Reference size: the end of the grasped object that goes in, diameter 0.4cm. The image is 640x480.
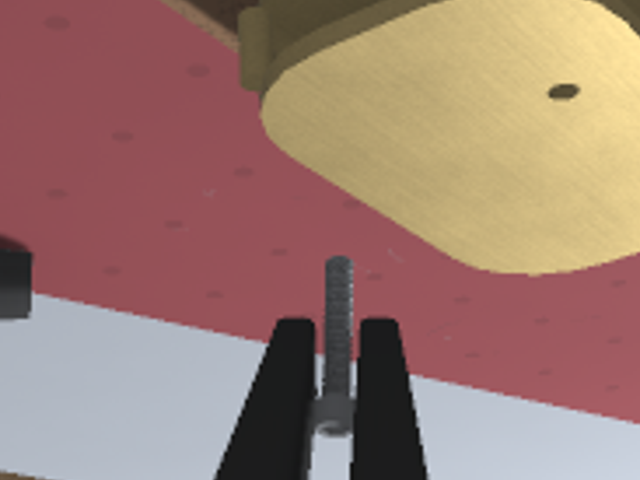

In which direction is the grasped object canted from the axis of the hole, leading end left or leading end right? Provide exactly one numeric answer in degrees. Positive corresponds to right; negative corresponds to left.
+3.6
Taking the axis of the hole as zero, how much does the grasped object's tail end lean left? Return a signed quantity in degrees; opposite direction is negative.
+3.6
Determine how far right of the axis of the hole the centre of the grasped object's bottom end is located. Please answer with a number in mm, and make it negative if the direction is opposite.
-33.6
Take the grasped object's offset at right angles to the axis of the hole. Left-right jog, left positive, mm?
-33.6 mm
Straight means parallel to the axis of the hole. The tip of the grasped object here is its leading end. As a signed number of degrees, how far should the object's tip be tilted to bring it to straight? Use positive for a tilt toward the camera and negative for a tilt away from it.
+4.9°
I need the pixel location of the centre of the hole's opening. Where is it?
[563, 91]
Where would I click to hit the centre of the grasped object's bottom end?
[339, 261]
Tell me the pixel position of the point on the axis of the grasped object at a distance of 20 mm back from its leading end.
[336, 395]
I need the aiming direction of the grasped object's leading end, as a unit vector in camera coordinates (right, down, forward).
[0.00, -0.87, 0.49]
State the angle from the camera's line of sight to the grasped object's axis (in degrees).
60.6°
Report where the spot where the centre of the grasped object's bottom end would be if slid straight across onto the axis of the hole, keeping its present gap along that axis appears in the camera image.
[583, 239]
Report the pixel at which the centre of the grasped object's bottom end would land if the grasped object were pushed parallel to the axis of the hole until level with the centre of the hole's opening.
[331, 113]
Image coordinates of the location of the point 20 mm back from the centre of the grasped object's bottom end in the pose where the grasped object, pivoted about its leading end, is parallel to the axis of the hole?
[347, 399]
